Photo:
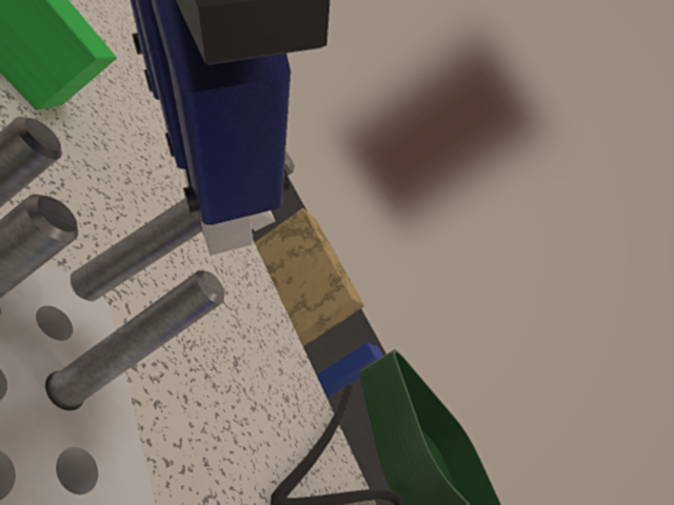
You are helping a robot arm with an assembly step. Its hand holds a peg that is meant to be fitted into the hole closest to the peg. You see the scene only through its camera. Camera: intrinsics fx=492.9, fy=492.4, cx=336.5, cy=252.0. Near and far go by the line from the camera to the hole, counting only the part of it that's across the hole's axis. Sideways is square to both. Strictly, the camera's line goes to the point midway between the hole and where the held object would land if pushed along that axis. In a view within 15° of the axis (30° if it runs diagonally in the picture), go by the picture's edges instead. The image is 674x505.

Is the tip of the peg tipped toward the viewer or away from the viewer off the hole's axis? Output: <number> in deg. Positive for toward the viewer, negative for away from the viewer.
3.5
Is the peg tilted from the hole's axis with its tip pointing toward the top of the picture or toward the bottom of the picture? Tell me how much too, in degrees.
up, 3.7 deg
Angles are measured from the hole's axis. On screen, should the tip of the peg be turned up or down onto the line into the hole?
down
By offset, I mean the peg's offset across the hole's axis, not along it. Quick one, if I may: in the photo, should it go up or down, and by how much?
Down, 2.9 mm
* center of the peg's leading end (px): [81, 288]
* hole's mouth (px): [55, 322]
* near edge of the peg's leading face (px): [74, 293]
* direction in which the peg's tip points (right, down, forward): [-0.84, 0.53, 0.10]
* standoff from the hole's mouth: 1.18 cm
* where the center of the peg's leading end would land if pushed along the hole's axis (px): [48, 313]
